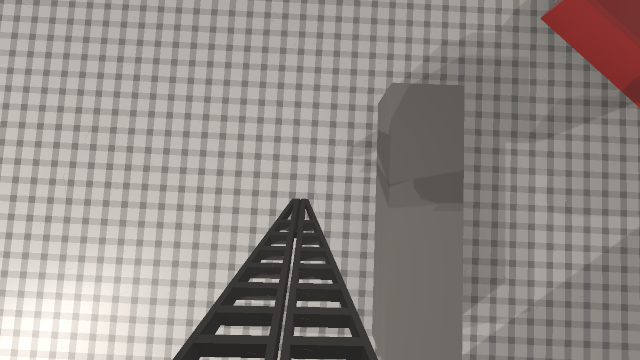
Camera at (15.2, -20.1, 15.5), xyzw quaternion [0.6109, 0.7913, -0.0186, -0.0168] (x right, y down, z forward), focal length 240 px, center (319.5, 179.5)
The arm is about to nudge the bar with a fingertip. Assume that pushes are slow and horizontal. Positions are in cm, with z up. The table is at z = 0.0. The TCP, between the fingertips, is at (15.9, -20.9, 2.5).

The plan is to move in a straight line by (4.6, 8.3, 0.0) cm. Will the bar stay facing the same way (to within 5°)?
No.
